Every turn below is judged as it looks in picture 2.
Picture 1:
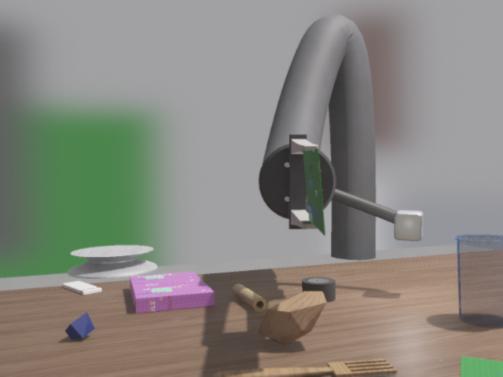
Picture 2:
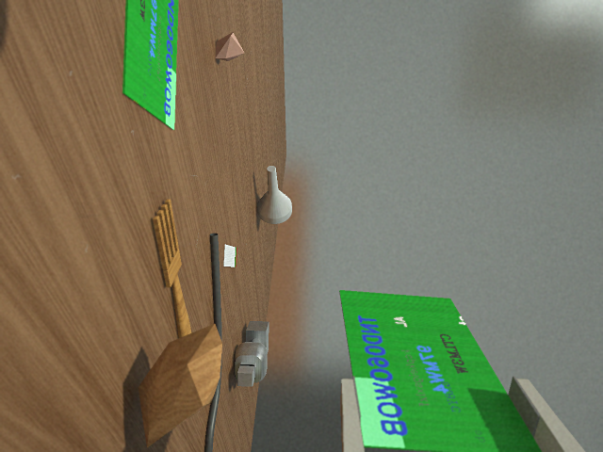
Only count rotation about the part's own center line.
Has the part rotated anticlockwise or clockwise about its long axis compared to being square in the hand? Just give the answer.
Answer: clockwise
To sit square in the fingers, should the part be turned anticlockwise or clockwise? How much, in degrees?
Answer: anticlockwise, 5°
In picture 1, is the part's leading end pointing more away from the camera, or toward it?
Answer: toward
